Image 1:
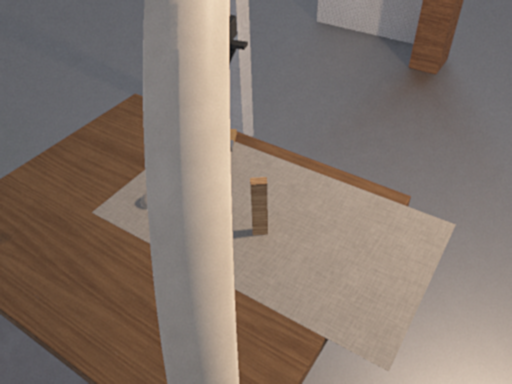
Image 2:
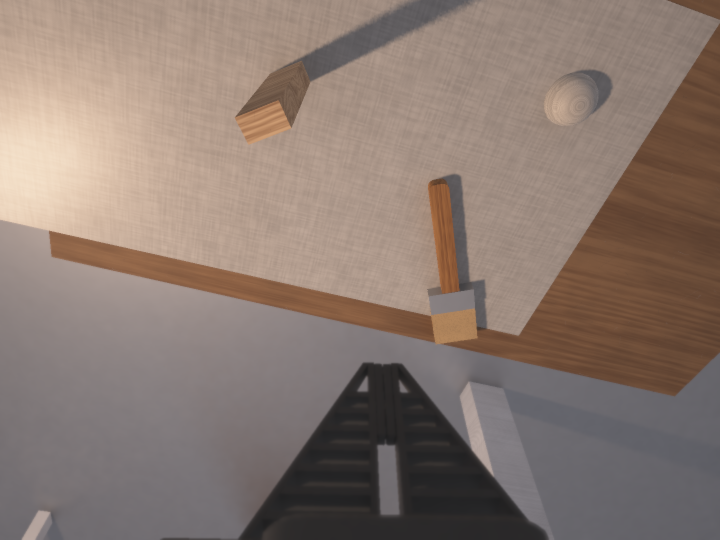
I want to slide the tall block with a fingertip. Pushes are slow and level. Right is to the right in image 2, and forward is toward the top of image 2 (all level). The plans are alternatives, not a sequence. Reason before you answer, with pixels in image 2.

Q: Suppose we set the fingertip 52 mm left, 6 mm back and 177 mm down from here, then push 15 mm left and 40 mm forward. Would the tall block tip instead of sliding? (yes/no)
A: Center of mass: [279, 96]
Path: [286, 164] to [254, 98]
The push is 121 mm up, and the edge of the base is 9 mm past the center of mass.
Tipping takes table friction over about 0.1, and most tables have more.
Answer: yes

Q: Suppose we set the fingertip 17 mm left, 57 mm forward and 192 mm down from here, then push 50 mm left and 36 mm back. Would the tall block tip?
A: Center of mass: [279, 96]
Path: [341, 50] to [262, 113]
The push is 106 mm up, and the edge of the base is 16 mm past the center of mass.
Tipping takes table friction over about 0.2, and most tables have more.
Answer: Yes

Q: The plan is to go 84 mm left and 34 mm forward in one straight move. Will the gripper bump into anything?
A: Path of the gripper's tip: [382, 367] to [50, 272]
Height above the table: 298 mm to 298 mm
Nothing is in the way.
Answer: No
